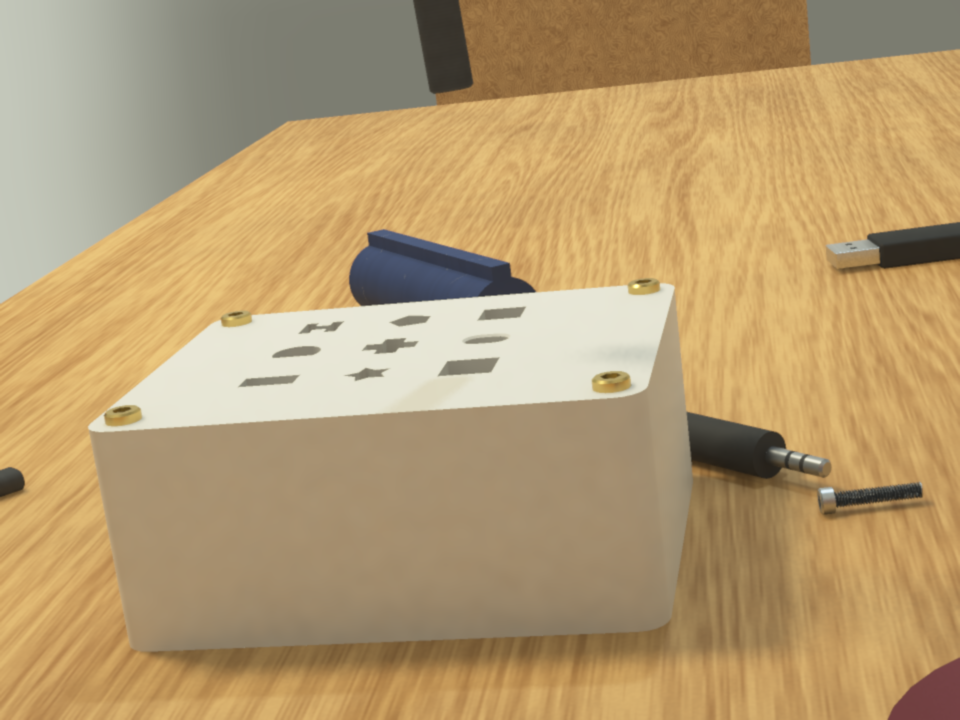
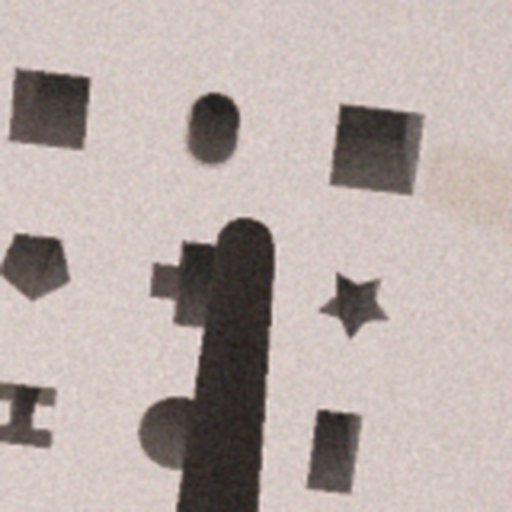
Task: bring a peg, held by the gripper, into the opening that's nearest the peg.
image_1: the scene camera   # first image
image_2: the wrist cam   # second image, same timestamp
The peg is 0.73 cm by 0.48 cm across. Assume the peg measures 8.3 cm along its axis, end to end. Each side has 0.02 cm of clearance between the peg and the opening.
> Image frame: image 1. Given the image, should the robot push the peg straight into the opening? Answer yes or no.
No. Swing the peg's rear end 3° right, pivoting on its tip. Twist it 7° clockwise, as seen from its rear end. Shift the peg 4.8 mm away from the camera. Then push it straight in.

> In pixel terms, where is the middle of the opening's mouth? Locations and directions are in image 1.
[486, 338]

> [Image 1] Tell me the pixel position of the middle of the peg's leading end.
[452, 90]

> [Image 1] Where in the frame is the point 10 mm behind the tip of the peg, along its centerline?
[440, 28]

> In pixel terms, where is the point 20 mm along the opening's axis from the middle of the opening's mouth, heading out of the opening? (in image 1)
[472, 225]

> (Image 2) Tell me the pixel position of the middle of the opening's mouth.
[213, 129]

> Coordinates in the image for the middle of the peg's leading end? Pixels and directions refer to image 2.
[245, 257]

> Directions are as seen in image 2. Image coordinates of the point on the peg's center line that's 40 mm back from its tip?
[221, 481]

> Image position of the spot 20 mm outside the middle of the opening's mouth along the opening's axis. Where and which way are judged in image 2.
[202, 180]

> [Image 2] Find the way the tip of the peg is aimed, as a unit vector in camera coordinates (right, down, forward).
[0.01, -0.33, 0.94]

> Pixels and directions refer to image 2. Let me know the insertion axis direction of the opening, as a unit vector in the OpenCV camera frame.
[0.01, -0.28, 0.96]

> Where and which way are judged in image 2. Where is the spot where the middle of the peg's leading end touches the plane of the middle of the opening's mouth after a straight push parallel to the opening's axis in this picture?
[260, 130]

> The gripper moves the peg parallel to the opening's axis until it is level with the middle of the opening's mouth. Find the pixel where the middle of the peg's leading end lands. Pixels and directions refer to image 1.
[484, 346]

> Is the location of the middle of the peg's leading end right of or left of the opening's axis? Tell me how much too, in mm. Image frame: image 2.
right, 4.8 mm

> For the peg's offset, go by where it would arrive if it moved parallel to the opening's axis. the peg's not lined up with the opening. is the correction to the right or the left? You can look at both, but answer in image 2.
to the left
